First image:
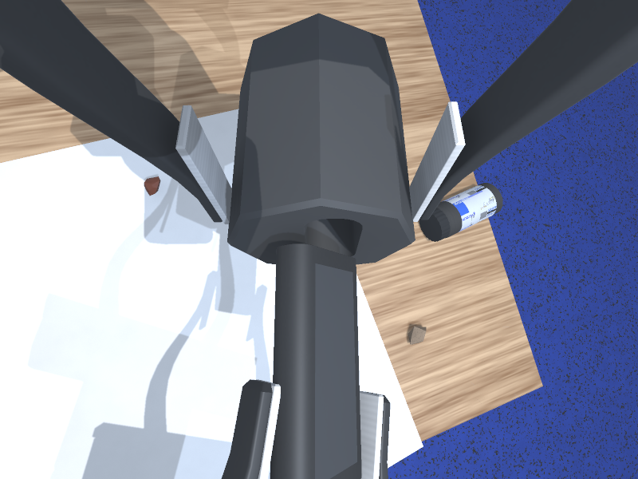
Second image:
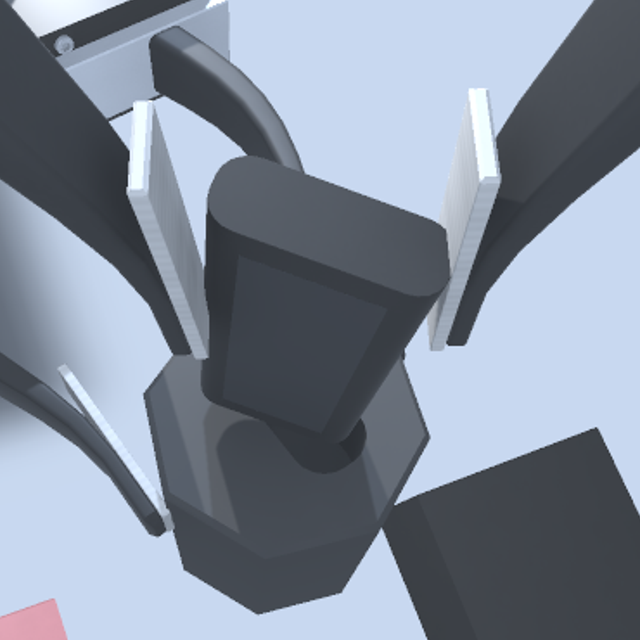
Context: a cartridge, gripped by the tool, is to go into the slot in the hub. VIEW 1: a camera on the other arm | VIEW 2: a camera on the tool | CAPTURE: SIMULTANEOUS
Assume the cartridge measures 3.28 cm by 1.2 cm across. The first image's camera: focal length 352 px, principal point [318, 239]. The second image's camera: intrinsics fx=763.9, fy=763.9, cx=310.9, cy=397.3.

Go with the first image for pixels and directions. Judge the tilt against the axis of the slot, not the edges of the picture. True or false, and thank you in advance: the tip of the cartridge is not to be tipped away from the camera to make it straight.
False

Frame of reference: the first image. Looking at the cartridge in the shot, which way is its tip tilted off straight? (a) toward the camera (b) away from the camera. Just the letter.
a

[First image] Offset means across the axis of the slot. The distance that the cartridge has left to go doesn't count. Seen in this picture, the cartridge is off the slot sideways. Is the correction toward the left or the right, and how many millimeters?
Toward the right, 4 mm

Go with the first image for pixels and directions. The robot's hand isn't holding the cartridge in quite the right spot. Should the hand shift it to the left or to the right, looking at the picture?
It should shift it to the right.

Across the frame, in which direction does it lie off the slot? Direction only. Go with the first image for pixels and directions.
left
